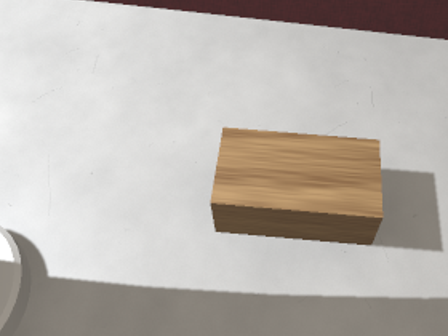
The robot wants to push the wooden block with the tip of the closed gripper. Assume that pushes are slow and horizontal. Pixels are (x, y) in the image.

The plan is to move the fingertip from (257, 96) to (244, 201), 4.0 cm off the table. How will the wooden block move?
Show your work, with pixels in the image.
In the image, it goes mostly down.
The center of mass is at (296, 186). Projected to the push's height, it's at (298, 174).
The push's line passes left of the center of mass.
Pushing down, left of the center of mass, turns it counterclockwise.
Answer: It slides, and turns counterclockwise by about 45° (seen from above).
